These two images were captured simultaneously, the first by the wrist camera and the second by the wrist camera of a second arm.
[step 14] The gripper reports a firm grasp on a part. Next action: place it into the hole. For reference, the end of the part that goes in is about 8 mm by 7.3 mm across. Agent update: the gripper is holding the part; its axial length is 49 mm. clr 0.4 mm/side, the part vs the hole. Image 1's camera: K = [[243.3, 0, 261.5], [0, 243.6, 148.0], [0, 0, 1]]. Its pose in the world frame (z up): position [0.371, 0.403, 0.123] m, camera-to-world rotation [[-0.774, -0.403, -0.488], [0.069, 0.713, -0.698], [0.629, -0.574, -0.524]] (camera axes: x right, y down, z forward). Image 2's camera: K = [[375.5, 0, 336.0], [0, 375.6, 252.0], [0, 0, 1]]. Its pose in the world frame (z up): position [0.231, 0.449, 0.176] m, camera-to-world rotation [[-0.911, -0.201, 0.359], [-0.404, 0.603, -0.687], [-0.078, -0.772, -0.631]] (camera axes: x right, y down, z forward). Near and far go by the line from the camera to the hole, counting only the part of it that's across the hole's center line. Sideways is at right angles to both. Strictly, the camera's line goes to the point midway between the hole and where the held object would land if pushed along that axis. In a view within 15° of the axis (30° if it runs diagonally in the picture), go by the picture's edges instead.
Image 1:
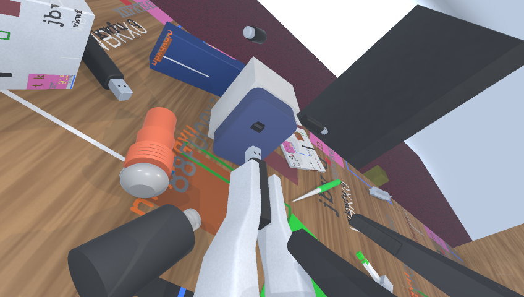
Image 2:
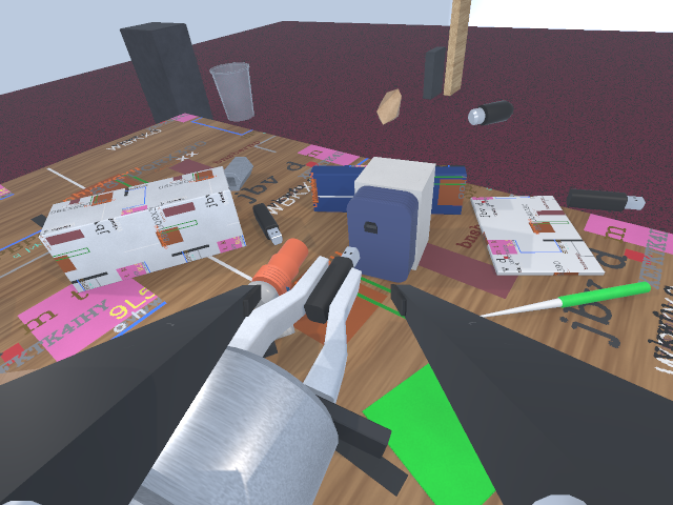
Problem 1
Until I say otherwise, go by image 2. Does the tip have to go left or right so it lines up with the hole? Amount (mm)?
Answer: 1.4 mm right
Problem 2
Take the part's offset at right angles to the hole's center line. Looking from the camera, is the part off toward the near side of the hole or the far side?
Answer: Far side
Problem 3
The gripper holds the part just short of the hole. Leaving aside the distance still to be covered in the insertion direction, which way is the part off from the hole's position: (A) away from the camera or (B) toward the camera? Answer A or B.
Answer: A
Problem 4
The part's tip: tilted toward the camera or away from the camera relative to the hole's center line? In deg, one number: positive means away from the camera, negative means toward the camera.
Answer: -1
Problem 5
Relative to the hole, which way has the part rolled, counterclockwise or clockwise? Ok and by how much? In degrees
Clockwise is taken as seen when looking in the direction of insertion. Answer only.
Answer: 6 deg counterclockwise
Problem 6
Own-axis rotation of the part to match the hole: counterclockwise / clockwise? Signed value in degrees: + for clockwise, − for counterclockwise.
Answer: 6
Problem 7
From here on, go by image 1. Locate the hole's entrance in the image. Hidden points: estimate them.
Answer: (258, 126)
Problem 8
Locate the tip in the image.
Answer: (253, 150)
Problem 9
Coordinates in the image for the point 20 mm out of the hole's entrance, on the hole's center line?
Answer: (260, 147)
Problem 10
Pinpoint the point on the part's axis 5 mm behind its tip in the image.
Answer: (253, 156)
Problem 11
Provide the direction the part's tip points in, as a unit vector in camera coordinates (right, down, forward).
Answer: [-0.06, -0.72, 0.69]
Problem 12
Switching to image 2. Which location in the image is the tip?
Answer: (352, 251)
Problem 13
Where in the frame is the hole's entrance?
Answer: (370, 227)
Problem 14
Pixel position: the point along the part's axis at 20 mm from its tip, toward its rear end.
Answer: (339, 274)
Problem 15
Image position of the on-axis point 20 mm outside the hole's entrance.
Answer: (358, 247)
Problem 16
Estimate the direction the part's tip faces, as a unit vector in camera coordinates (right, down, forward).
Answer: [0.40, -0.62, 0.68]
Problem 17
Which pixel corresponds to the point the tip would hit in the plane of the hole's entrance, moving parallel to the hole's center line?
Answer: (366, 230)
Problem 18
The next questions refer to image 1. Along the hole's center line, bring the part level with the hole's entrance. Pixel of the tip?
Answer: (252, 127)
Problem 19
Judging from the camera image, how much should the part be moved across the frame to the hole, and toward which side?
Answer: 4.2 mm toward the right
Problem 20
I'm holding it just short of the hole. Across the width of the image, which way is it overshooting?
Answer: To the left.
